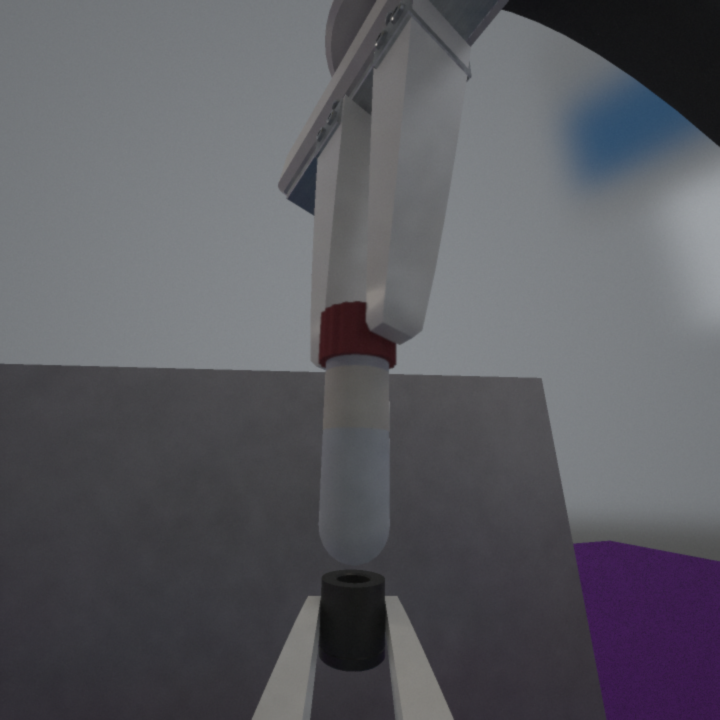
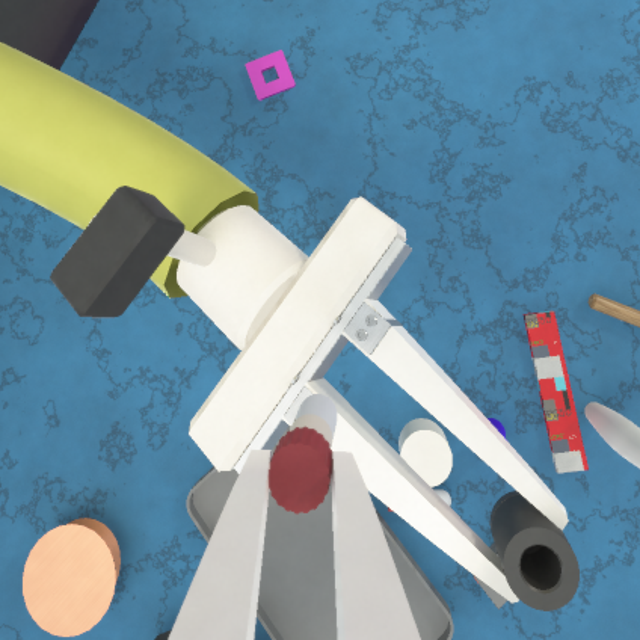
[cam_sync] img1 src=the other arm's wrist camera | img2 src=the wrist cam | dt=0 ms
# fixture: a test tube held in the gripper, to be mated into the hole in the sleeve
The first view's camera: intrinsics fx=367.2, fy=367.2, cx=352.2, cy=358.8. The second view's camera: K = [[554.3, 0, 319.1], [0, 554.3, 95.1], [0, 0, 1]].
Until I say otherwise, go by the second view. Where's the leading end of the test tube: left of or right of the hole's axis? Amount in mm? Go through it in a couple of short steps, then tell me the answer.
Tip at (319, 409), hole at (541, 568)
Gap along the axis ≈ 27.8 mm
Pushed straight in, it lands at (327, 385)
Its miss has a component of 181.5 px left
Scale that way ≈ 2.52 px/mm
Offset = 181.5 / 2.52 = 72.0 mm
=> Left, 72.0 mm
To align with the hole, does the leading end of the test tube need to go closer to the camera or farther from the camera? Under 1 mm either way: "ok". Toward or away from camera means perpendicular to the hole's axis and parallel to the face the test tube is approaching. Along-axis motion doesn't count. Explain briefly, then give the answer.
The second view: tip at (319, 409), hole at (541, 568)
The first view: tip at (353, 563), hole at (353, 577)
Let g be the gap along the axis, d the offset away from the second view's camera, and s the offset to the right in the second view
s ≈ -72.2 mm
In the second view it looks -61.6 mm out along the axis: 0.51 g + 0.83 d + 0.21 s = -61.6
In the first view it looks 2.4 mm out along the axis: 0.97 g + 0.17 d + 0.17 s = 2.4
Solving: g = 27.9 mm, d = -73.1 mm
=> Farther
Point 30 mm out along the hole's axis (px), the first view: (354, 504)
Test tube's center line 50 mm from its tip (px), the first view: (358, 325)
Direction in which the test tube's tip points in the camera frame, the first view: [-0.02, 0.96, -0.29]
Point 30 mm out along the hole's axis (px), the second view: (566, 627)
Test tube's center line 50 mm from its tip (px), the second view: (299, 474)
